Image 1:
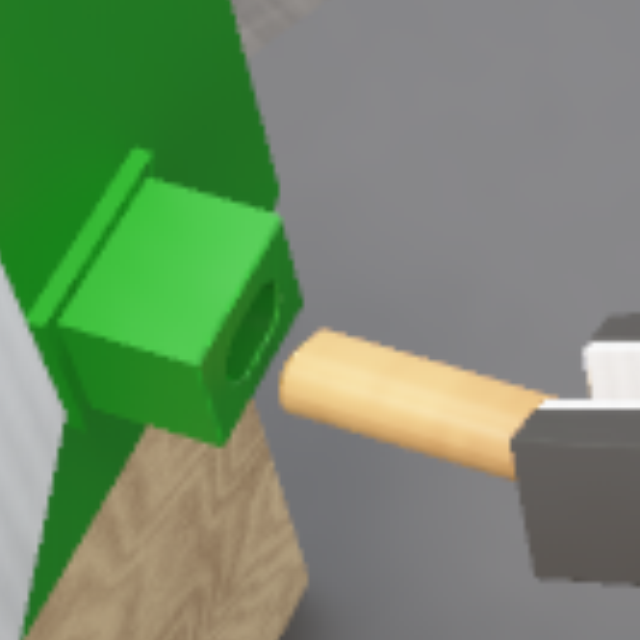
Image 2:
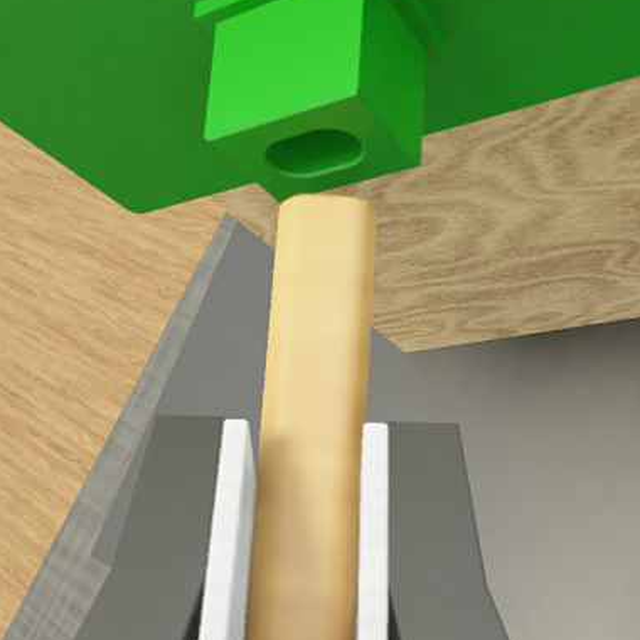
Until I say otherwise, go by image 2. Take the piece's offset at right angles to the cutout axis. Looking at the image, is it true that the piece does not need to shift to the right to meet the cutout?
Yes
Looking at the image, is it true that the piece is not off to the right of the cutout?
No
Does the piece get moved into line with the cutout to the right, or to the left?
left
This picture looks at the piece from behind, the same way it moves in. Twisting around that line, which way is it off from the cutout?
Clockwise.
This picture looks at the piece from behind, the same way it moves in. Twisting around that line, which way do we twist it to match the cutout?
Counterclockwise.
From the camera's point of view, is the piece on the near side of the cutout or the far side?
The far side.
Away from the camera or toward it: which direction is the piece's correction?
Toward the camera.
